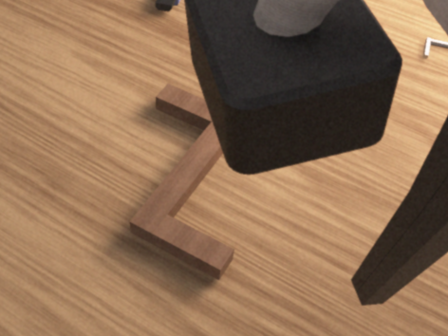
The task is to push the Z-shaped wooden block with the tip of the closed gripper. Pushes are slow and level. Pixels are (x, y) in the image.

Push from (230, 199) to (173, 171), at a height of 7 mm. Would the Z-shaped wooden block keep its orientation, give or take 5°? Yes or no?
No
